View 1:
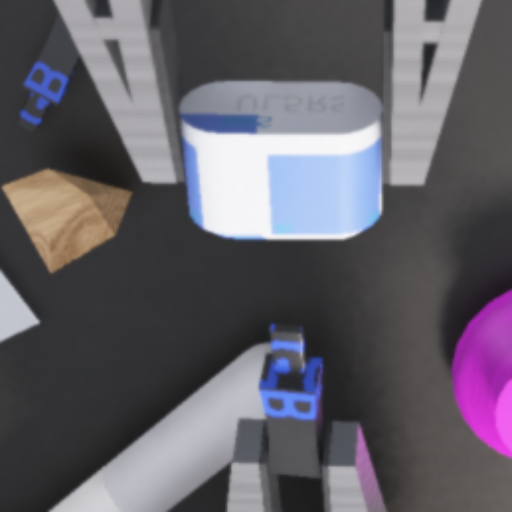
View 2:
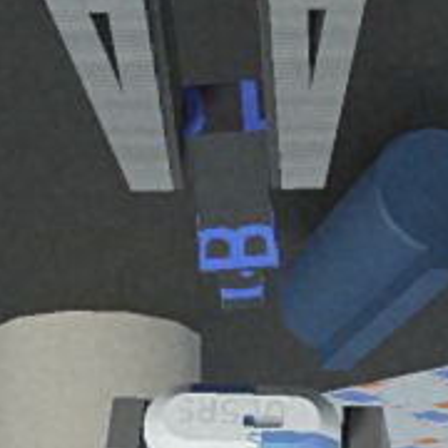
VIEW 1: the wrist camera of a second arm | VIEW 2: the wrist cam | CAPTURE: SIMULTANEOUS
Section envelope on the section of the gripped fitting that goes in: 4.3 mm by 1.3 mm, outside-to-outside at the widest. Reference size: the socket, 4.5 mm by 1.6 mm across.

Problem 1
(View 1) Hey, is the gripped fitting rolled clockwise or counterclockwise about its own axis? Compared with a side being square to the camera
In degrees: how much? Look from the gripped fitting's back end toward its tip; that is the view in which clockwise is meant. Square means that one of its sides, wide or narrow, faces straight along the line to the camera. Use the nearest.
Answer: counterclockwise, 14°
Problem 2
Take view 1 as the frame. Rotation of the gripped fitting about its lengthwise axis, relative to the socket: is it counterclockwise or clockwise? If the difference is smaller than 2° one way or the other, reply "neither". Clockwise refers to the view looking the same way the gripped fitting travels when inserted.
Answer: counterclockwise
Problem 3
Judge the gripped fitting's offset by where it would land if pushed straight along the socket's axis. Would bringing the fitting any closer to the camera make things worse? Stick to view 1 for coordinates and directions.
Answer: No
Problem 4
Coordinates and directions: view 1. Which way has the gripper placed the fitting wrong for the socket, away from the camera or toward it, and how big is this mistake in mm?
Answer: Away from the camera, 4 mm.
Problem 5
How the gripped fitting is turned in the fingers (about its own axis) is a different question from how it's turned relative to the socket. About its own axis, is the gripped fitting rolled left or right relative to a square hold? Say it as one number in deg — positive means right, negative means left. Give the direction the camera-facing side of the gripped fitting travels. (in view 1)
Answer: -5
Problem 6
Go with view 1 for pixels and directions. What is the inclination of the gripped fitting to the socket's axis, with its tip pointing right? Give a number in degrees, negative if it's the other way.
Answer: -2
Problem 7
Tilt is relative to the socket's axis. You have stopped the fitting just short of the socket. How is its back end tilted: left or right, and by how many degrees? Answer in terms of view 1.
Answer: Right, 2°
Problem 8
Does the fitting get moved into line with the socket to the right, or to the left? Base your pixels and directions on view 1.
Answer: left
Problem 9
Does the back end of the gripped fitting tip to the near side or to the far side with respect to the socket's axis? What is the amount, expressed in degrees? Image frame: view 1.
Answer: far side, 8°
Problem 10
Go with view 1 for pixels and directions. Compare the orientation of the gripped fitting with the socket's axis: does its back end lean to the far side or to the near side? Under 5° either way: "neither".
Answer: far side
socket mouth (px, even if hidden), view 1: (265, 224)
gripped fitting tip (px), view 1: (286, 328)
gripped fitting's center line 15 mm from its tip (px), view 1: (292, 398)
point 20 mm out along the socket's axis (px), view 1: (272, 348)
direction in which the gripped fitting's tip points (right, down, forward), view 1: [0.00, -0.61, -0.79]
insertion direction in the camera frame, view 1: [0.01, -0.72, -0.69]
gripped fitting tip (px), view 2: (243, 303)
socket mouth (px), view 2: (263, 421)
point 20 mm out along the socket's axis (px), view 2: (255, 341)
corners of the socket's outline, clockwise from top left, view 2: (243, 414), (283, 415), (283, 428), (242, 427)
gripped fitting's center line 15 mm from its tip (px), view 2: (234, 211)
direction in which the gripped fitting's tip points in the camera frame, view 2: [0.01, 0.52, 0.85]
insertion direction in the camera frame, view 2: [0.00, 0.40, 0.92]
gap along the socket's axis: 20 mm
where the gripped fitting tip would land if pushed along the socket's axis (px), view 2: (251, 387)
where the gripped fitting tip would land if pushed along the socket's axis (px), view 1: (280, 202)
